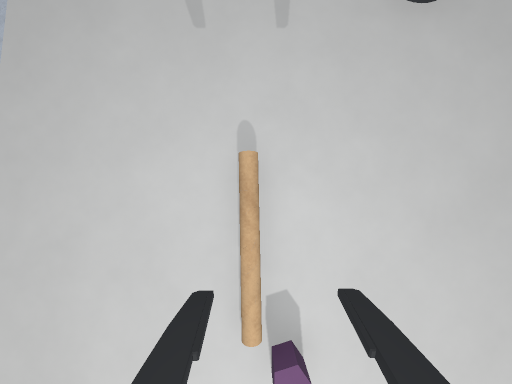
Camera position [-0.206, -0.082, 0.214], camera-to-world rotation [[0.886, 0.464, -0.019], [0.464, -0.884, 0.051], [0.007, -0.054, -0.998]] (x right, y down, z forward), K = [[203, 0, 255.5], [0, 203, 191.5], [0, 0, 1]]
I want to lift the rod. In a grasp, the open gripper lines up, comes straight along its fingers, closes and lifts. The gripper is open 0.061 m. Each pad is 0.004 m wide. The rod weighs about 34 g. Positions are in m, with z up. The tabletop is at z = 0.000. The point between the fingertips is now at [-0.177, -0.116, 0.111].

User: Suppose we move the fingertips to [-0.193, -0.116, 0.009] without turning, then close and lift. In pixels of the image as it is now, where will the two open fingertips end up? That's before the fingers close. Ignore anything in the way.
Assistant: [220, 238] and [281, 238]

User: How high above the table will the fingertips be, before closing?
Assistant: 0.009 m

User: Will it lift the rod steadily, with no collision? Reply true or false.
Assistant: true

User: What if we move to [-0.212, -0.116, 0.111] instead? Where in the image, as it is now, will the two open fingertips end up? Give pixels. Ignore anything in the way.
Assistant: [150, 259] and [273, 257]

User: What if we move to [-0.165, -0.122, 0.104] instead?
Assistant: [231, 307] and [348, 305]

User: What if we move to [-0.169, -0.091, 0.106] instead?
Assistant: [251, 252] and [367, 250]

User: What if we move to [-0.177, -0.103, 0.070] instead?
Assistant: [234, 249] and [321, 248]

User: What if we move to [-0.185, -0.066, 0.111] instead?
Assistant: [246, 194] and [366, 192]

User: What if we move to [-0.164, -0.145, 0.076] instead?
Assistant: [221, 317] and [313, 315]

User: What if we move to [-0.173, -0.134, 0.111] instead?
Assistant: [203, 328] and [327, 326]
